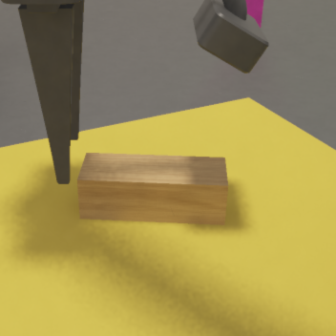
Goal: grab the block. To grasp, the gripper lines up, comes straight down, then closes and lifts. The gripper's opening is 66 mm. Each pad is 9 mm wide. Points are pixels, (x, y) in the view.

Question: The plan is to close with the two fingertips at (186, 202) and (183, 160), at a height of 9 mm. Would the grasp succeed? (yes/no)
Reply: no
